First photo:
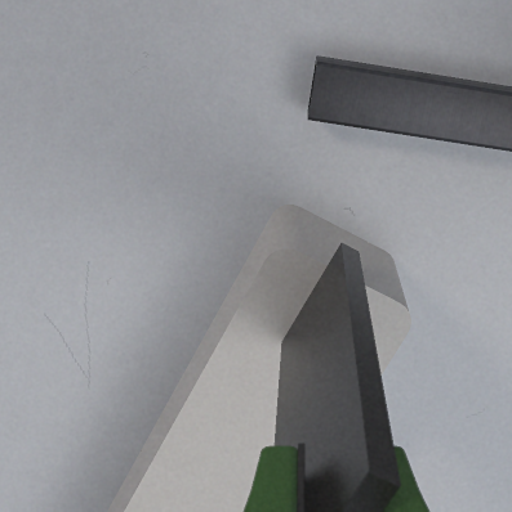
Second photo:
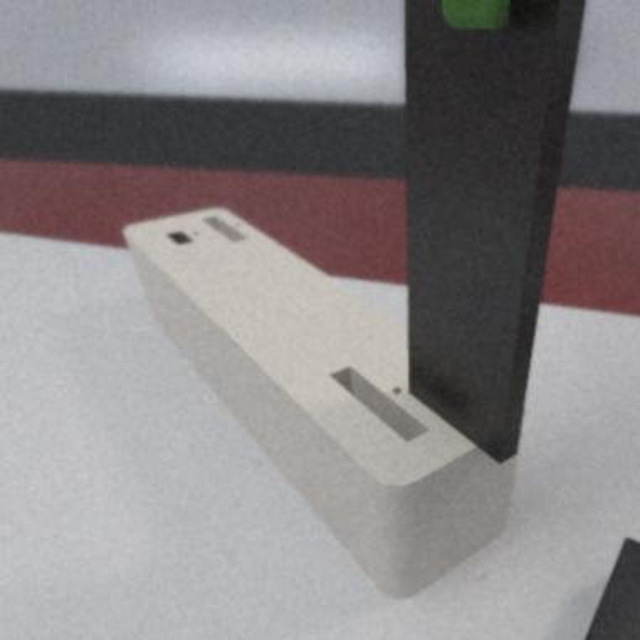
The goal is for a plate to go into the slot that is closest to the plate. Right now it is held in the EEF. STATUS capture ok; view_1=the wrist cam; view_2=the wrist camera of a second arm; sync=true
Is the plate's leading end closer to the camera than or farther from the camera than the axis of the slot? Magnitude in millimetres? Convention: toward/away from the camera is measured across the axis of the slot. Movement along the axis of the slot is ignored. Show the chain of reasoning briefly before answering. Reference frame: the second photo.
The second photo: tip at [459, 422], slot at [376, 400]
The first photo: tip at [319, 297], slot at [319, 370]
Let g be the gap along the axis, d the offset away from the second photo's camera, and s the offset to the right in the second photo
s ≈ 17.8 mm
In the second photo it looks -5.4 mm out along the axis: 0.8 g + 0.6 d - 0.06 s = -5.4
In the first photo it looks 0.5 mm across the axis (right is positive): -0.93 d - 0.37 s = 0.5
Solving: g = 0.3 mm, d = -7.6 mm
Answer: Closer, 7.6 mm
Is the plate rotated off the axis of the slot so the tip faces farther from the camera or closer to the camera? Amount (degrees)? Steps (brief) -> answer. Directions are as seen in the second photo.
If it were straight, the plate would be seen about 51° from end-on
It's seen about 51° from end-on
Its back end leans 51 - 51 = 0°
Answer: 0 degrees
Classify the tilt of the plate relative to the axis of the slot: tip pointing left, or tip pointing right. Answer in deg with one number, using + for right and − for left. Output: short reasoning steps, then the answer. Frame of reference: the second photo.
Tip at [459, 422]
50 mm back along its center line: [474, 170]
If it were straight, that would be at [474, 170]
The difference has a component of 0.0 px left
At about 6.51 px/mm, that's 0.0 / 6.51 = 0.0 mm
Its back end leans asin(0.0 / 50) = 0° that way
Answer: 0
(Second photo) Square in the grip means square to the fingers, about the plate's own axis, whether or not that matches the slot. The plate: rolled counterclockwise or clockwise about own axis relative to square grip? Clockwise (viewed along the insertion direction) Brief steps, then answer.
Across its tip, its midline runs from [450, 426] to [467, 417]
Square in the fingers, that would run from [455, 428] to [462, 415]
So it's rolled about 29° clockwise
Answer: Clockwise
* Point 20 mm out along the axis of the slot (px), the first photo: [321, 414]
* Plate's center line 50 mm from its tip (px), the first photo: [323, 408]
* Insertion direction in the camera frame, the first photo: [0.00, -0.26, 0.96]
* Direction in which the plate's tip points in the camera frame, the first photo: [0.00, -0.26, 0.96]
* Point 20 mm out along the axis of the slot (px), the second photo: [371, 320]
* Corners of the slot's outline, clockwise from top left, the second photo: [328, 374], [350, 365], [430, 430], [407, 442]
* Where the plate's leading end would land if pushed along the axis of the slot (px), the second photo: [458, 422]
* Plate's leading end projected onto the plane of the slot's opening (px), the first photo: [319, 296]
